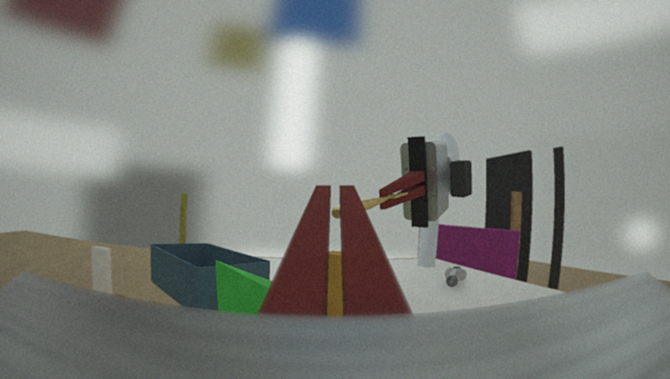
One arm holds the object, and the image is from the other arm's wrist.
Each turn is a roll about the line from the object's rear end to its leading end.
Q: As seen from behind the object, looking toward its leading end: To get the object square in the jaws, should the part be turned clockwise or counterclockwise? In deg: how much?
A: Counterclockwise, 6 degrees

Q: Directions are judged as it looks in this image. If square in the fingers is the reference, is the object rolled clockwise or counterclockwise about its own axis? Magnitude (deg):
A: Counterclockwise, 6 degrees
